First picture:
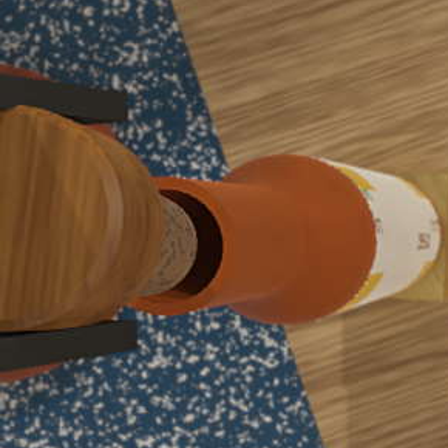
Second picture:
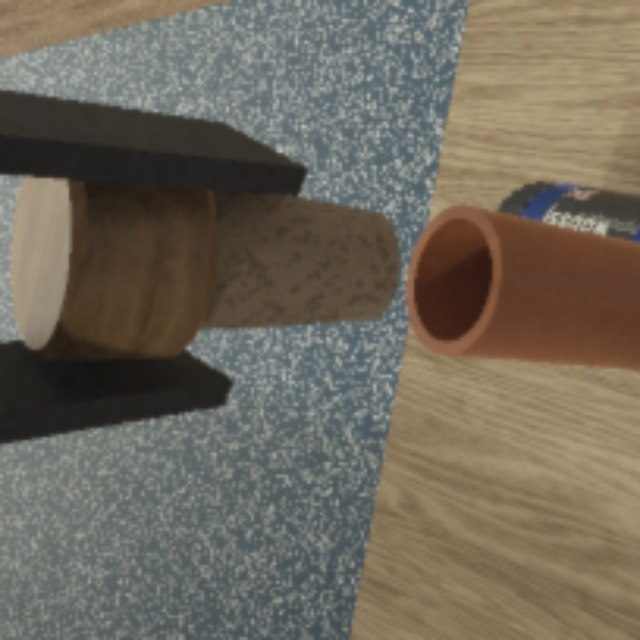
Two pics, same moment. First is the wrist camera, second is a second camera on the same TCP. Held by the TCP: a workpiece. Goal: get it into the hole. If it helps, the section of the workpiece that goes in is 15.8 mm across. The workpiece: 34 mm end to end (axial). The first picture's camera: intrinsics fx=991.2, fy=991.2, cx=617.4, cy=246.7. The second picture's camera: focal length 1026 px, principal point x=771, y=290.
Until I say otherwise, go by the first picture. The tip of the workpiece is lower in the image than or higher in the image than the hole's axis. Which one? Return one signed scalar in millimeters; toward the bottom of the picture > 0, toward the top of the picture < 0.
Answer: -0.3
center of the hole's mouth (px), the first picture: x=165, y=246
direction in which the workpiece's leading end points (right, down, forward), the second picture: [0.66, 0.04, 0.75]
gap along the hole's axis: 10.2 mm
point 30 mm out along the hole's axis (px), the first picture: x=48, y=252
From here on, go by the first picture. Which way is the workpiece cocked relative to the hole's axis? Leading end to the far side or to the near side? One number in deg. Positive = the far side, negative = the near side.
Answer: +2
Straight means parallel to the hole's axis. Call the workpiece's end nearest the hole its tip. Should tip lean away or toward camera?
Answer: toward
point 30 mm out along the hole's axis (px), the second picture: x=211, y=243
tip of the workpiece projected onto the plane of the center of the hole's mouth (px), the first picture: x=177, y=243
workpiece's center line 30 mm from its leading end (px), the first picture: x=21, y=220
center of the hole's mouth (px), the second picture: x=451, y=279
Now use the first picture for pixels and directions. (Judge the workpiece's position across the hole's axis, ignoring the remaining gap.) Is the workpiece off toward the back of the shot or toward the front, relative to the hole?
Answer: Toward the front
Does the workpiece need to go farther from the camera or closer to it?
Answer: Farther from the camera, by 1.7 mm.
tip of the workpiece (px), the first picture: x=145, y=245
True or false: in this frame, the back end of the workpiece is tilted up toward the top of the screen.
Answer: True
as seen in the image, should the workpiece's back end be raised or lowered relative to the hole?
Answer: it should be lowered.
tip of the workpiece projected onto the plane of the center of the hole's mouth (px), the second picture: x=444, y=276
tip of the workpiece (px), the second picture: x=372, y=266
